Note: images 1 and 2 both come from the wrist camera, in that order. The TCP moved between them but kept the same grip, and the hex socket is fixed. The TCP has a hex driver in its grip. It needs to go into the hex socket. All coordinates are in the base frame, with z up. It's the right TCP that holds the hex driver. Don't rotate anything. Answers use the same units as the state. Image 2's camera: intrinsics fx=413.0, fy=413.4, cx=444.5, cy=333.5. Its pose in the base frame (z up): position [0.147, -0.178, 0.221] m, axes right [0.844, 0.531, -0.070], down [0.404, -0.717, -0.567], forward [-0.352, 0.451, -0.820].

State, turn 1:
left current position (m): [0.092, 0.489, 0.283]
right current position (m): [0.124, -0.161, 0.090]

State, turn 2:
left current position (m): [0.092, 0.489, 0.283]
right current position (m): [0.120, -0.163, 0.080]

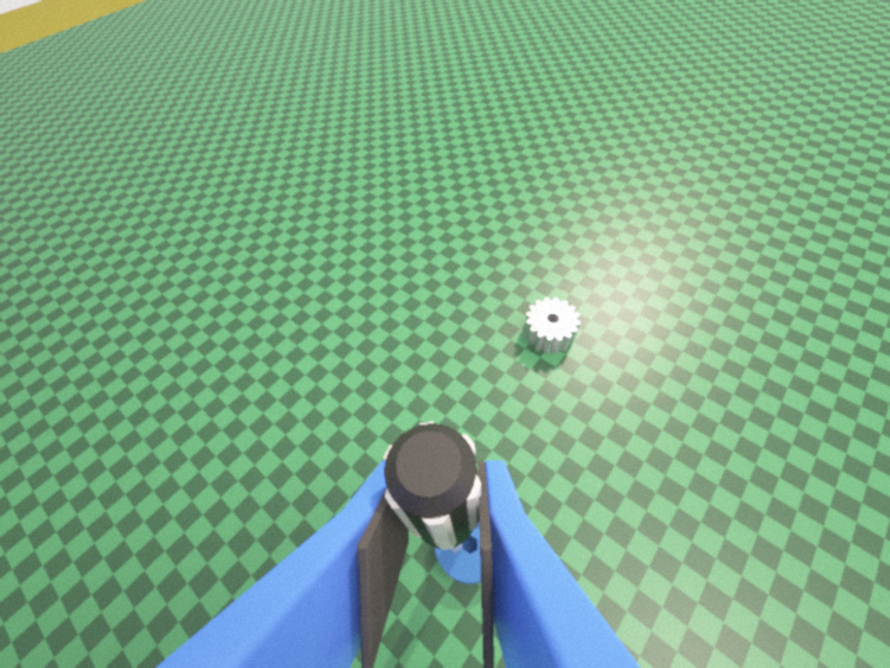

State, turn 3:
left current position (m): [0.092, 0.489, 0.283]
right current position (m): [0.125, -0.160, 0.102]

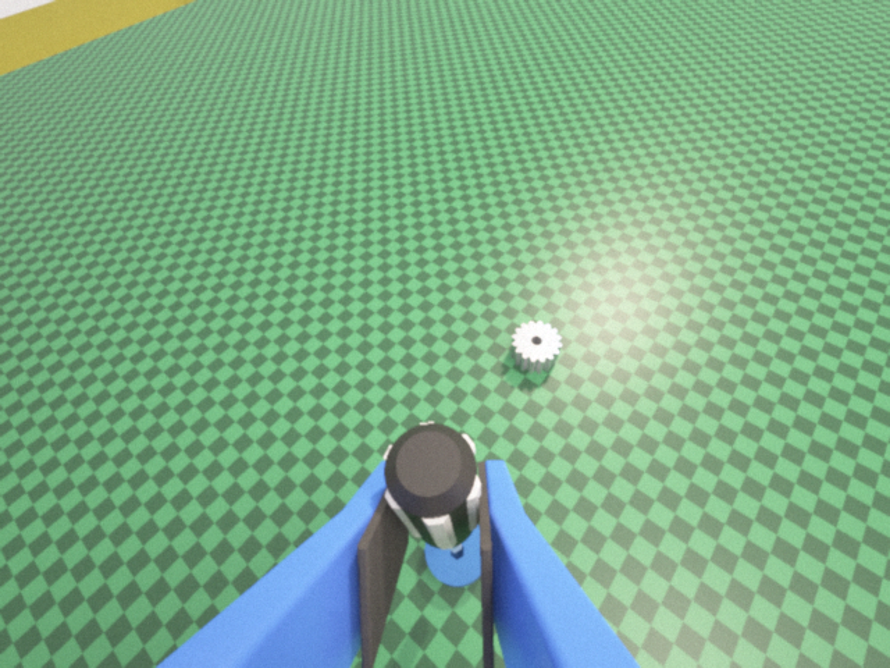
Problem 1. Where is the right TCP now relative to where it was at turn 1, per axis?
[0.001, 0.001, 0.012]
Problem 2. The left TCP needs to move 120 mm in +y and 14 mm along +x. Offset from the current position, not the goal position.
[0.014, 0.120, 0.000]
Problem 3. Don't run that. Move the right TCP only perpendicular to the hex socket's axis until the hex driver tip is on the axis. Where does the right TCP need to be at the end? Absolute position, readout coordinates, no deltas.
[0.125, -0.160, 0.102]
